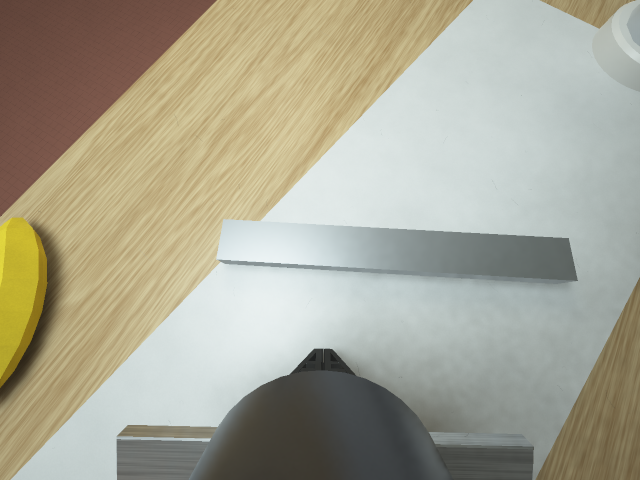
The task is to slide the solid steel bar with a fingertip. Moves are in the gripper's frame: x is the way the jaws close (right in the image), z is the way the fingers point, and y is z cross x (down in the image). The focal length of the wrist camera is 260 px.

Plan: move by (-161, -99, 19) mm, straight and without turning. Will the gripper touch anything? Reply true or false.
false

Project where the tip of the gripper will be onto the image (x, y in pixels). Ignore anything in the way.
(97, 198)

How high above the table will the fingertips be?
17 mm
